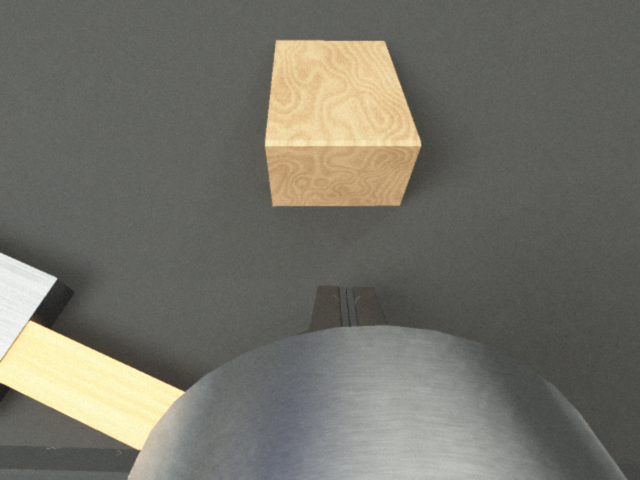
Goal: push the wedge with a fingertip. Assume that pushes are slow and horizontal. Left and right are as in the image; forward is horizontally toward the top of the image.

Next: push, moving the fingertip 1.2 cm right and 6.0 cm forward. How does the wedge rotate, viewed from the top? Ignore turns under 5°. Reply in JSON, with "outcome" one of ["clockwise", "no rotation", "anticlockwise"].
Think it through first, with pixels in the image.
The push goes from (344, 306) to (376, 141).
In the image, it goes mostly up.
The center of mass is at (335, 121). Projected to the push's height, it's at (336, 115).
The push's line passes right of the center of mass.
Pushing up, right of the center of mass, turns it counterclockwise.
Answer: {"outcome": "anticlockwise"}
